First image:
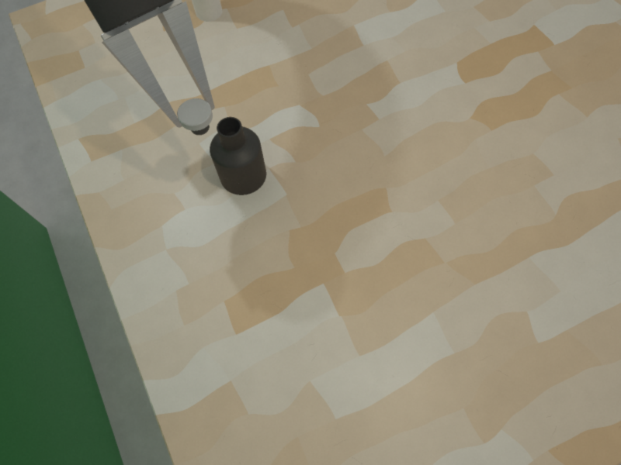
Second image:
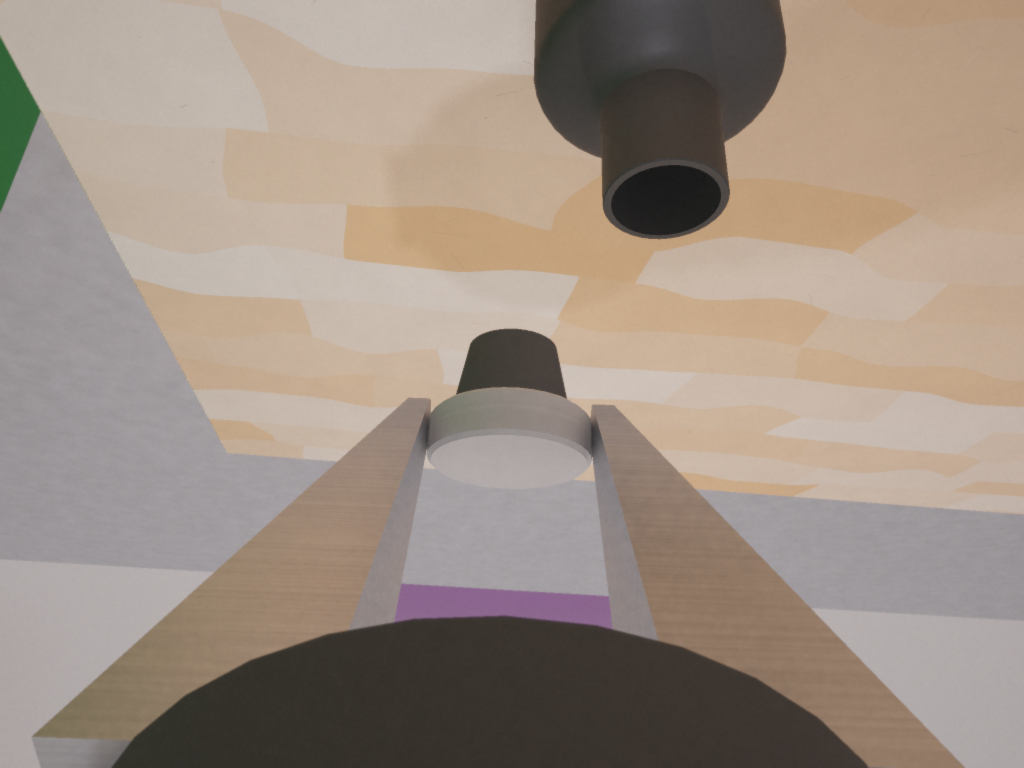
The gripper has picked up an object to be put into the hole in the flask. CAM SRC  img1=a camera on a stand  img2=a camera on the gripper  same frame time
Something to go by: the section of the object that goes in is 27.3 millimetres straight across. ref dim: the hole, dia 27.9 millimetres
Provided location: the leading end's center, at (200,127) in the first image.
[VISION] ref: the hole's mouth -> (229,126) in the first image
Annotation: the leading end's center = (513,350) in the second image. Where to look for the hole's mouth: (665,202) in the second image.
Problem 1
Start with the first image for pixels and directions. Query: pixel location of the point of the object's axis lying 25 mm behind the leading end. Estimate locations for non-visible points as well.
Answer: (194,114)

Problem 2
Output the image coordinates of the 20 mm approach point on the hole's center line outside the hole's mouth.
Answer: (226,116)

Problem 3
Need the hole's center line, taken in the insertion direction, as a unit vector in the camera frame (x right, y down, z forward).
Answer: [0.03, 0.42, 0.91]

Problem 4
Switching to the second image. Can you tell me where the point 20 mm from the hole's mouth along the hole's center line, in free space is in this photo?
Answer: (669,267)

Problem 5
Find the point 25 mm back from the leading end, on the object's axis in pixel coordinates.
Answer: (509,444)

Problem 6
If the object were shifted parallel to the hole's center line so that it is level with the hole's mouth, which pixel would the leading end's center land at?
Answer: (517,222)

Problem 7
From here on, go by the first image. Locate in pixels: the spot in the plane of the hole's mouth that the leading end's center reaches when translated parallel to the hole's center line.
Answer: (207,147)

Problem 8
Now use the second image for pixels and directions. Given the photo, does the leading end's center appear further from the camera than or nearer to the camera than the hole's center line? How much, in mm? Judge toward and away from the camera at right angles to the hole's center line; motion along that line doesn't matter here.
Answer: Further, 6.2 mm

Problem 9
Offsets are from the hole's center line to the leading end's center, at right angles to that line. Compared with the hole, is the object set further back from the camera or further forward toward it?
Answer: Further back

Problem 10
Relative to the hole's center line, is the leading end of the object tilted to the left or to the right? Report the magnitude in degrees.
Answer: 0°
